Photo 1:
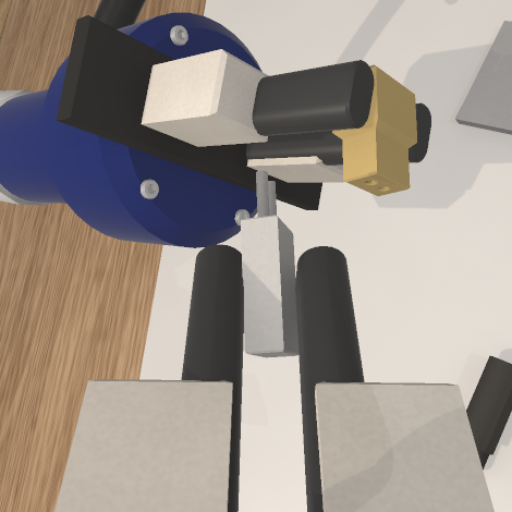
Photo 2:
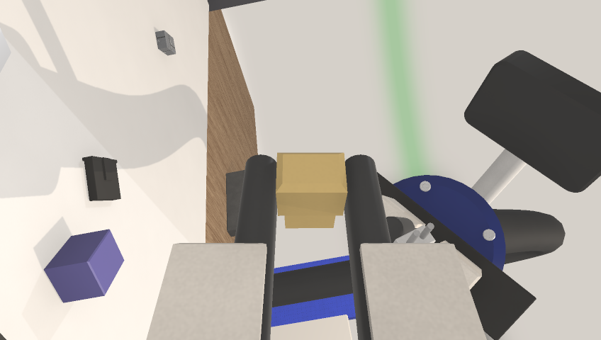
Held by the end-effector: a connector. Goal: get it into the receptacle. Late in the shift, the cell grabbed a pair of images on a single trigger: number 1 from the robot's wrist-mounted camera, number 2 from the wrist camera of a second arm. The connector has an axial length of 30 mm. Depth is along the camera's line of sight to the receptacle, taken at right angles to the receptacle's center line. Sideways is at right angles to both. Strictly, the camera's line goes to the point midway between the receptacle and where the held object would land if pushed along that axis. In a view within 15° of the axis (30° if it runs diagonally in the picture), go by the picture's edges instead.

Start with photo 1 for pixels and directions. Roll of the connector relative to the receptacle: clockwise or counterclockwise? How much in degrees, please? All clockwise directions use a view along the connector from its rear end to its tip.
27° clockwise
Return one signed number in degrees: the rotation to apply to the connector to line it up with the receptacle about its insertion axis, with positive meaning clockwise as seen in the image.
-27
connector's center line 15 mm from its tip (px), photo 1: [269, 263]
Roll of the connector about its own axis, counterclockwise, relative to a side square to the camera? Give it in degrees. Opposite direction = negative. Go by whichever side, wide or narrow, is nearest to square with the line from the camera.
14
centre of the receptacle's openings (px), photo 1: [377, 185]
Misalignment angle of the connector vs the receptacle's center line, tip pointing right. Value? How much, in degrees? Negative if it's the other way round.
-3
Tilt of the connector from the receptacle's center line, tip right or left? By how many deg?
3° left
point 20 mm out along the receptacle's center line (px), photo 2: [307, 243]
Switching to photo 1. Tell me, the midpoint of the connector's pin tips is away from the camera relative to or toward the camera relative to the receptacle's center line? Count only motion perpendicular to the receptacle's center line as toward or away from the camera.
toward
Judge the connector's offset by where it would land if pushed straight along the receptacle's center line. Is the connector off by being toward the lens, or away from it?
Toward the lens, 27 mm.
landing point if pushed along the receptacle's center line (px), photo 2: [430, 218]
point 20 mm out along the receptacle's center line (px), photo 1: [380, 278]
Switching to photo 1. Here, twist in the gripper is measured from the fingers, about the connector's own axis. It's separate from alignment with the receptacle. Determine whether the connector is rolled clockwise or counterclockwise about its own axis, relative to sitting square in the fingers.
counterclockwise
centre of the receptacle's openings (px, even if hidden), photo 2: [309, 215]
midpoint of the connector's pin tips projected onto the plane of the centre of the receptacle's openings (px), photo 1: [266, 137]
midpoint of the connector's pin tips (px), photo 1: [265, 177]
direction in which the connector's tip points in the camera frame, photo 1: [-0.04, -0.97, 0.24]
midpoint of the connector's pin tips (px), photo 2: [423, 229]
